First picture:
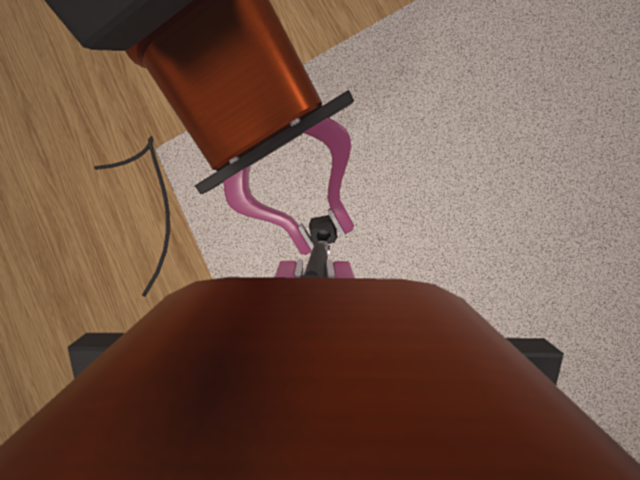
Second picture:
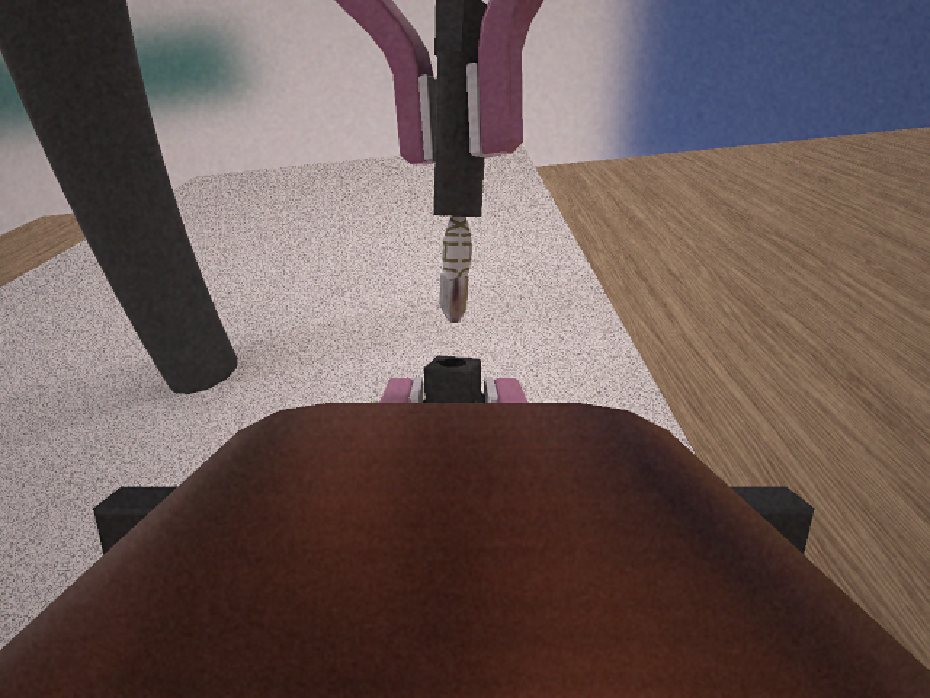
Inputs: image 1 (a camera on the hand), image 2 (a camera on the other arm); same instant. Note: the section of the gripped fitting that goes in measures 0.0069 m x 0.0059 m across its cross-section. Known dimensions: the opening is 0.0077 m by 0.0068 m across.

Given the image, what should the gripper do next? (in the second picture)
Tilt the gripped fitting's tail end 3° left, pivoting on its leading end. Roll it 13° counterclockwise, as seen from its tail end. Move the gripped fitting 0.16 cm towards the camera. Then guide it straight in.
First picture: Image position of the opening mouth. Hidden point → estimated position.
(322, 236)
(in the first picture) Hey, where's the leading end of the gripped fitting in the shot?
(323, 244)
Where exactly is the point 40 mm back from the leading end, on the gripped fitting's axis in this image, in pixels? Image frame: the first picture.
(315, 276)
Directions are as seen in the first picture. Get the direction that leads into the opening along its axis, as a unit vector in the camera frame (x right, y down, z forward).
[0.05, -0.26, 0.96]
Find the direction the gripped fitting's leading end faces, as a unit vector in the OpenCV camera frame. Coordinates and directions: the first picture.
[0.10, -0.28, 0.95]
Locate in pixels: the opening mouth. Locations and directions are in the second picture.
(453, 362)
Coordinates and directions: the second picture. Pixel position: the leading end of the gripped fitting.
(454, 321)
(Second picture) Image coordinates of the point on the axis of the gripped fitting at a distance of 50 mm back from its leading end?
(463, 90)
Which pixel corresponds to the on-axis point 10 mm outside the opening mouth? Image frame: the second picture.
(452, 323)
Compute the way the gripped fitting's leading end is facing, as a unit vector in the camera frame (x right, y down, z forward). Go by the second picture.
[-0.04, 0.95, 0.30]
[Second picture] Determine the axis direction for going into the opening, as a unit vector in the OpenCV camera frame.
[0.02, 0.96, 0.29]
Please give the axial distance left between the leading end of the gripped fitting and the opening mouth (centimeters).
1.01 cm
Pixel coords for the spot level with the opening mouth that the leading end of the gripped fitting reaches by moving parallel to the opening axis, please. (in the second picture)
(454, 360)
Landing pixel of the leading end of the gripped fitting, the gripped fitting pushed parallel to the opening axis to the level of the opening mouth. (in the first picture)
(323, 239)
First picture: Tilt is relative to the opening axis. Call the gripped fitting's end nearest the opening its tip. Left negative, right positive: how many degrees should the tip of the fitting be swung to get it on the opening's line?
-3°
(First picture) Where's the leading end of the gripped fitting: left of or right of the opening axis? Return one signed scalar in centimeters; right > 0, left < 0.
0.05
